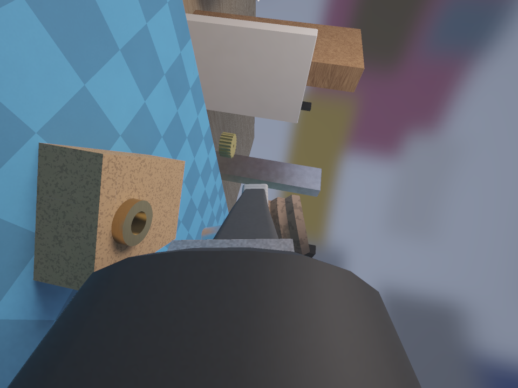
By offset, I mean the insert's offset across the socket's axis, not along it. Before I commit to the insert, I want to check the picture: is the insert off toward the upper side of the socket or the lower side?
It's off toward the lower side in the picture.
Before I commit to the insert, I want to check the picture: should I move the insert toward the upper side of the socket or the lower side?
Move it toward the upper side in the picture.
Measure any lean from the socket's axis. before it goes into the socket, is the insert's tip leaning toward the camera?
no
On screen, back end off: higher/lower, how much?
Higher, 18.3°
